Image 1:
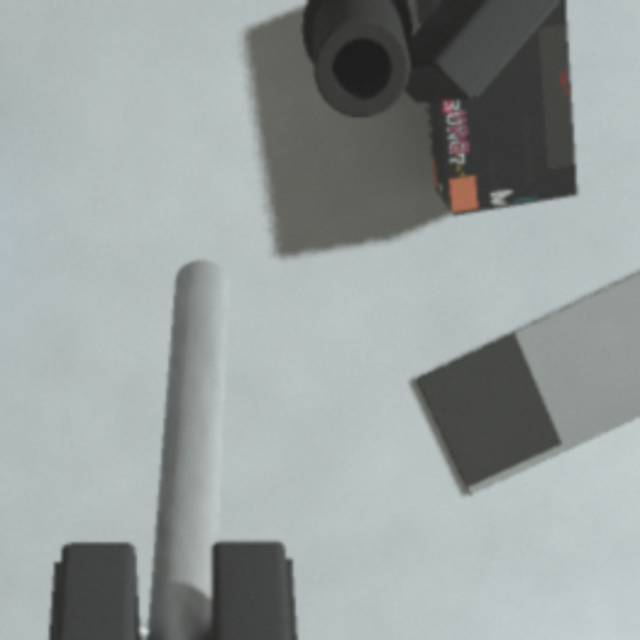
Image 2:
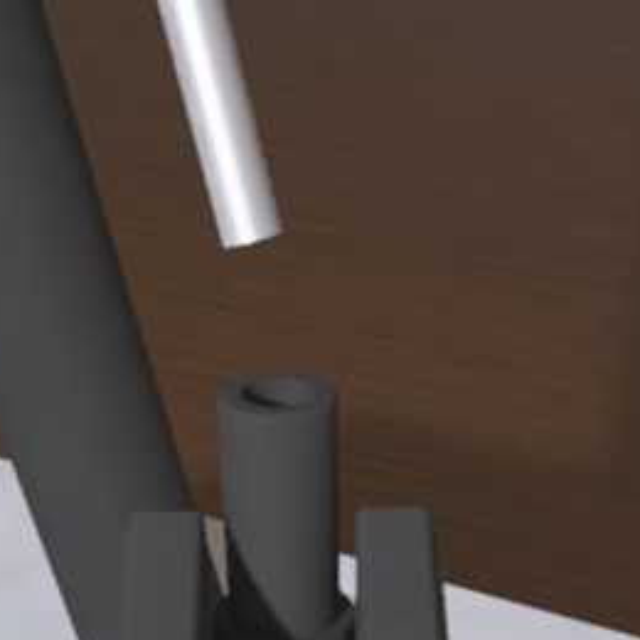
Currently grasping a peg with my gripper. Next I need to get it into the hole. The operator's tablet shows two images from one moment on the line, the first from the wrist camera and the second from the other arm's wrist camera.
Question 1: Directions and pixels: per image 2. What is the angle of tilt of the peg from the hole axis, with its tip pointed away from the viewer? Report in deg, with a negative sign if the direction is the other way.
-14

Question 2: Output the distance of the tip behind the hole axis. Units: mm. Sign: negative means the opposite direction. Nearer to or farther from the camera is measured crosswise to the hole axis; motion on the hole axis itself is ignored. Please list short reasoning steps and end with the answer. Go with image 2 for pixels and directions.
Tip at [253, 239], hole at [277, 392]
Gap along the axis ≈ 5.0 mm
Pushed straight in, it lands at [255, 285]
Its miss has a component of 106.9 px away from the viewer
Scale that way ≈ 3.55 px/mm
Offset = 106.9 / 3.55 = 30.1 mm
Answer: 30.1

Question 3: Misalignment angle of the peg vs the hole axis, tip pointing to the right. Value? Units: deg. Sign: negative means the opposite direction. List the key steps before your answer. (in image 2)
Tip at [253, 239]
20 mm back along its center line: [202, 45]
If it were straight, that would be at [246, 42]
The difference has a component of 44.5 px to the left
At about 9.89 px/mm, that's 44.5 / 9.89 = 4.5 mm
Its tail end leans asin(4.5 / 20) = 13° that way, so its tip points to the right
Answer: 13
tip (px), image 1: [202, 282]
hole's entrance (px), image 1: [361, 69]
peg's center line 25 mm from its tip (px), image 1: [193, 424]
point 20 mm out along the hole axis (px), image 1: [366, 111]
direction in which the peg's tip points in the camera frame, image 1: [0.02, -0.77, 0.64]
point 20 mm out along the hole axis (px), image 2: [271, 172]
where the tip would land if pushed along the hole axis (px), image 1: [204, 268]
